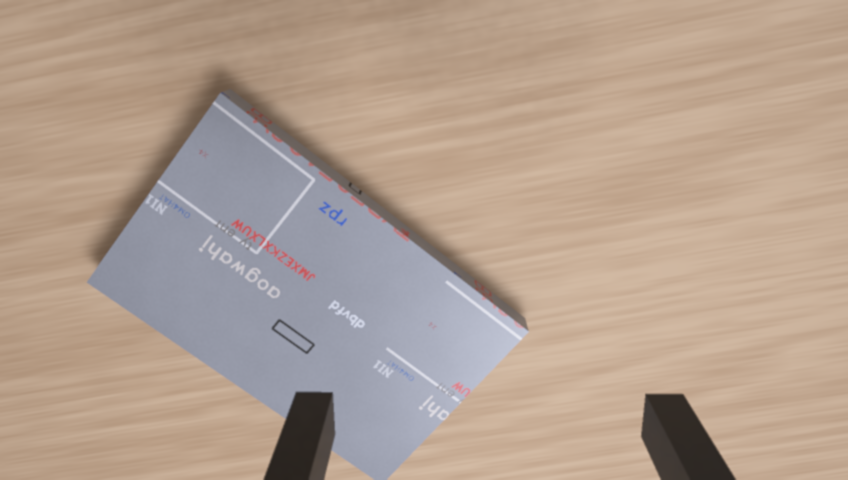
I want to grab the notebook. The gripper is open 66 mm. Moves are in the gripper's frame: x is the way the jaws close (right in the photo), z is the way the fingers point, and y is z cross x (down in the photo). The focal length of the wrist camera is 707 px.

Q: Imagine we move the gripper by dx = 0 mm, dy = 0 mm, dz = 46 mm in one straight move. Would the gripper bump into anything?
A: No.

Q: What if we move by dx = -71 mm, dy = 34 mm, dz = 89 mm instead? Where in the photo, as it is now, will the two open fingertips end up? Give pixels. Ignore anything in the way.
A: (174, 357) and (361, 357)

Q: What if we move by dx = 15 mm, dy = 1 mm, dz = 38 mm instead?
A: (411, 338) and (661, 339)

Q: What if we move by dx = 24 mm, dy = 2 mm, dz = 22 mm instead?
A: (446, 370) and (718, 372)

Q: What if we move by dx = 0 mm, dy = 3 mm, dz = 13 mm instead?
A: (342, 395) and (626, 397)

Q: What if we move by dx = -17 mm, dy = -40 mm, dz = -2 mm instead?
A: (238, 240) and (578, 240)

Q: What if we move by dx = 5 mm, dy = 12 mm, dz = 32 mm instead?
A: (372, 386) and (623, 388)
